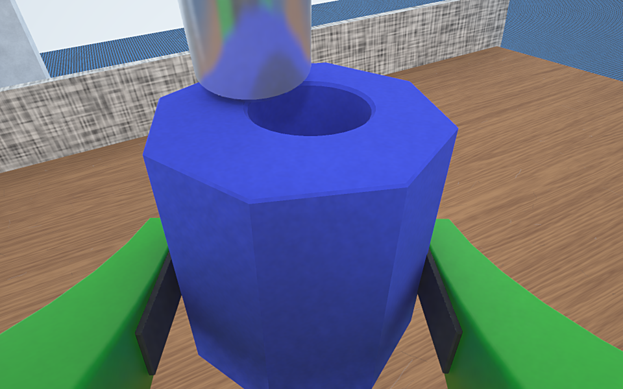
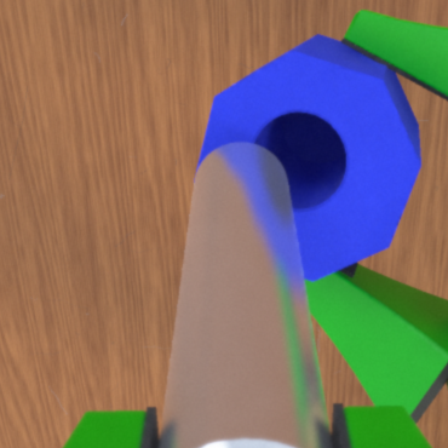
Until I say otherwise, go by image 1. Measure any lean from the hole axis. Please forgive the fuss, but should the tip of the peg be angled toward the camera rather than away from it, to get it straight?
Yes

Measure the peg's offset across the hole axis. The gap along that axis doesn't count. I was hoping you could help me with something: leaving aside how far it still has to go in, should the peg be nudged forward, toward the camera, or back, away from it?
forward

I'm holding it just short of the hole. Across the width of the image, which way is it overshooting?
To the left.

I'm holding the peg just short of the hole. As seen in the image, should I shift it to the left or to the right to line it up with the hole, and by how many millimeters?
To the right, 9.2 mm
